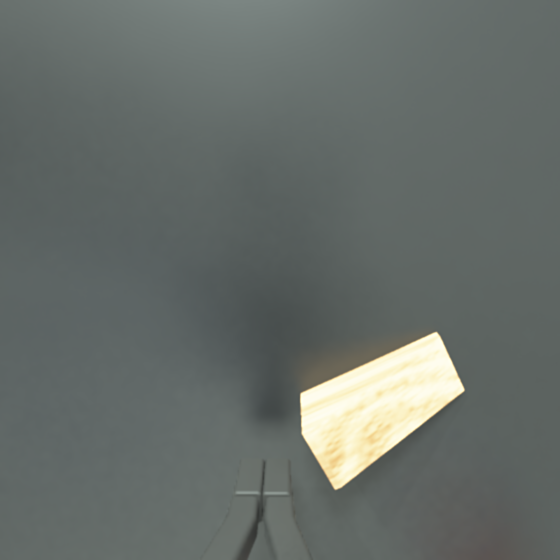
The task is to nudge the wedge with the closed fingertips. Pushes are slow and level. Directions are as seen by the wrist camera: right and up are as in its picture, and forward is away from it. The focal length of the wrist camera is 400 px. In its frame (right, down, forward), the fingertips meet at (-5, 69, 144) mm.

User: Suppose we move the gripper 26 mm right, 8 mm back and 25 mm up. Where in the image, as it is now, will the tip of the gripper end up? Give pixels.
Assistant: (340, 409)

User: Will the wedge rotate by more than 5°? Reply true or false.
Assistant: true

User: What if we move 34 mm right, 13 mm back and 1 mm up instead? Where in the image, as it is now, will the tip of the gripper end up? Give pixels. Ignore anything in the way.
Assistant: (368, 488)
